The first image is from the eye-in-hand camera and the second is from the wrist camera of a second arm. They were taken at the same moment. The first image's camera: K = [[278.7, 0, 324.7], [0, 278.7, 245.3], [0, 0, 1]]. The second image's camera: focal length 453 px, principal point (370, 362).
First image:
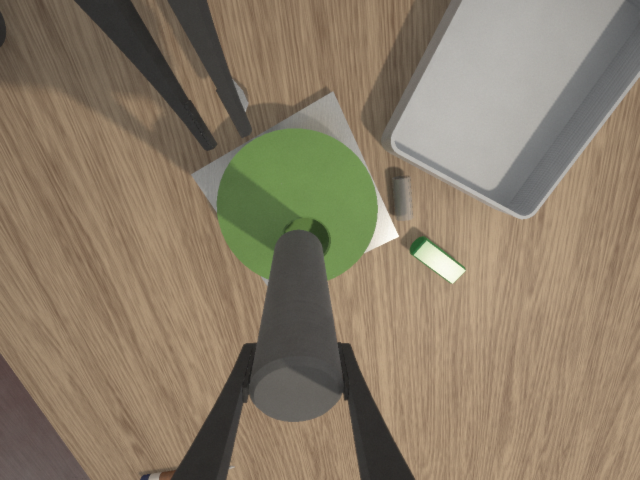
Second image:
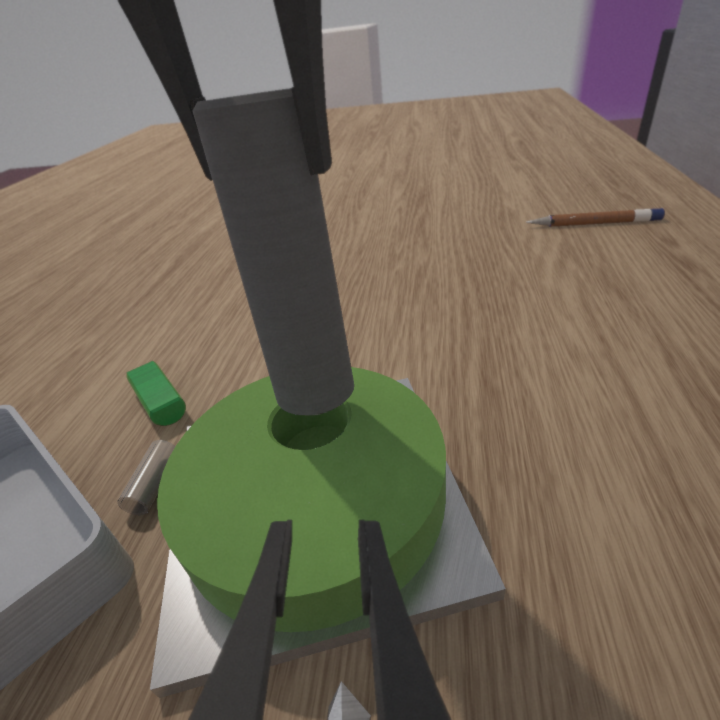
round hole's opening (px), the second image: (309, 417)
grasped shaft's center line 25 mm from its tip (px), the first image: (298, 269)
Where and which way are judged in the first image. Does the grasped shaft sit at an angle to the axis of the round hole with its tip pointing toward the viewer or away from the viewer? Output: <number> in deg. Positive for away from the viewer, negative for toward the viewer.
-5
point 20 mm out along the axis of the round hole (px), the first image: (304, 251)
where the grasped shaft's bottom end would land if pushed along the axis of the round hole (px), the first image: (299, 244)
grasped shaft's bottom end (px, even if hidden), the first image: (298, 250)
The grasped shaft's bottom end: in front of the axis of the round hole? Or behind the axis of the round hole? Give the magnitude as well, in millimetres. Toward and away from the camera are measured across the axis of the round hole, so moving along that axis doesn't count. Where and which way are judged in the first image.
3.0 mm behind
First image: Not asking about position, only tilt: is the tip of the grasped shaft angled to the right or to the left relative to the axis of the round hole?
left
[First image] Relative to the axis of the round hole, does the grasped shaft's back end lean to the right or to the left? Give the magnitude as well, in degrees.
4° right
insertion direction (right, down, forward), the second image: [0.10, 0.79, 0.61]
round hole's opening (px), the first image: (305, 241)
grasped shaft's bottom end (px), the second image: (316, 394)
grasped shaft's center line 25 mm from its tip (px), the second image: (304, 340)
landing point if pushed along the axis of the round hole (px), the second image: (321, 414)
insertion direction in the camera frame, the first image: [-0.03, -0.36, 0.93]
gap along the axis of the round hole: 11.9 mm
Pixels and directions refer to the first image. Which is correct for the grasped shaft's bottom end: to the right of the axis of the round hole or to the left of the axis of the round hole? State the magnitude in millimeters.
4.0 mm left
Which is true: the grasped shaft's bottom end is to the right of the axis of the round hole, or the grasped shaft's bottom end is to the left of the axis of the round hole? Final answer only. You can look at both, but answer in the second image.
right
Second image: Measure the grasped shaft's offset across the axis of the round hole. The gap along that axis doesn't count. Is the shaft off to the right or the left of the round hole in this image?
The right
